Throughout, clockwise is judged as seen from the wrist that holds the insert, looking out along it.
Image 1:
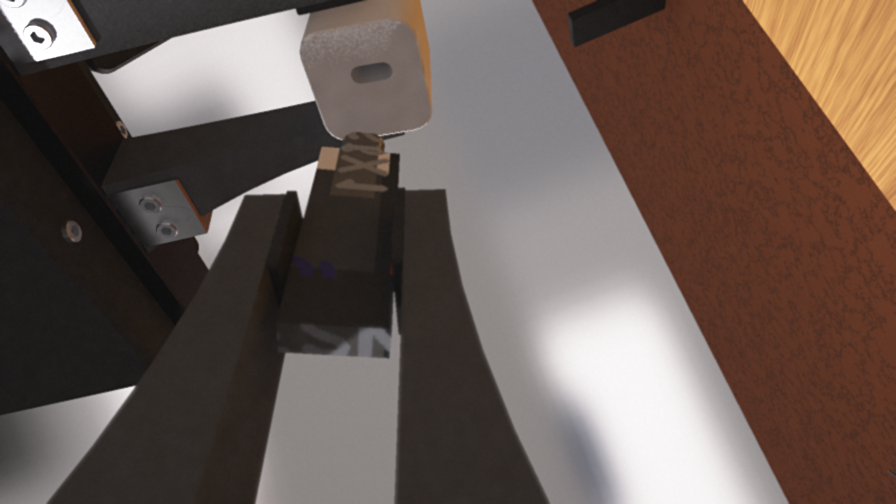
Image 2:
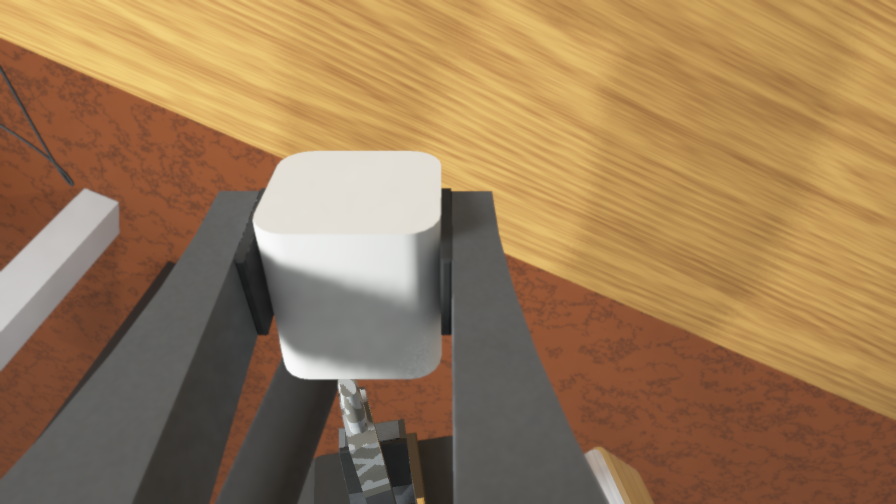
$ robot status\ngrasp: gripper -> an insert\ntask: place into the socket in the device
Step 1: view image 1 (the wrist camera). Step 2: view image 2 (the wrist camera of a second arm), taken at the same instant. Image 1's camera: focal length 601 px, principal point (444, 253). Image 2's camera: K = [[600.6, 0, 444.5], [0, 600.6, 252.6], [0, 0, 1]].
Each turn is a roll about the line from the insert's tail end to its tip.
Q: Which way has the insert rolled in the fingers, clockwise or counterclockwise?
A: clockwise

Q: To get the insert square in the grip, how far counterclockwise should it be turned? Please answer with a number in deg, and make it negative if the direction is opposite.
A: +8

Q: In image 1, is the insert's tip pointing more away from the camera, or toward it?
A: away
